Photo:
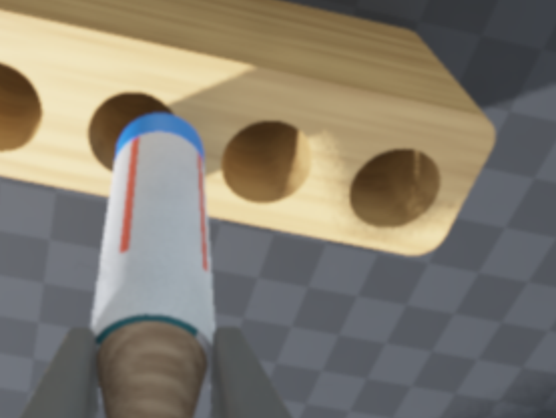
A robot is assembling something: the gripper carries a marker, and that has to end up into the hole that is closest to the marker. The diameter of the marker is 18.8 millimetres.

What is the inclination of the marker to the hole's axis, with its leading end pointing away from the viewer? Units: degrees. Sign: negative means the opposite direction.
0
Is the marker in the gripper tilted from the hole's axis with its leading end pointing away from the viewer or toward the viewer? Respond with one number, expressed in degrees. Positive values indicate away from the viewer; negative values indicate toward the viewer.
0
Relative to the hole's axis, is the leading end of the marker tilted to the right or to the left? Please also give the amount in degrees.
0°
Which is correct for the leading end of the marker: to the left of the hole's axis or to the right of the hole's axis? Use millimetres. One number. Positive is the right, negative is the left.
5.9
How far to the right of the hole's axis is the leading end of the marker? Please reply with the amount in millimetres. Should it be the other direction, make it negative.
5.9
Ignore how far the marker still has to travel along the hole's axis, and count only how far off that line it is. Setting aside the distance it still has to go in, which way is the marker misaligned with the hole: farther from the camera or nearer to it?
Farther
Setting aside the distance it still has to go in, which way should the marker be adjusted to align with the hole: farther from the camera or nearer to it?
Nearer
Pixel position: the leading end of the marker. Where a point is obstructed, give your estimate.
(160, 152)
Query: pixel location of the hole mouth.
(133, 136)
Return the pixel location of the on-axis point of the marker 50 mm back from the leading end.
(154, 289)
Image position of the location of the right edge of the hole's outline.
(179, 139)
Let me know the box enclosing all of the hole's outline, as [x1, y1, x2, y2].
[87, 91, 179, 178]
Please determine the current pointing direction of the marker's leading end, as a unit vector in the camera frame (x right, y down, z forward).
[0.03, -0.63, 0.78]
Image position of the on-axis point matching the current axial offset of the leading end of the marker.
(133, 137)
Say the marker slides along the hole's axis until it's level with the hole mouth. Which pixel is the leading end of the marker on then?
(160, 152)
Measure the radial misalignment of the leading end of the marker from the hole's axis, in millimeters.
6.8 mm
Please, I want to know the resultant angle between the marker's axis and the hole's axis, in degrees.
1°
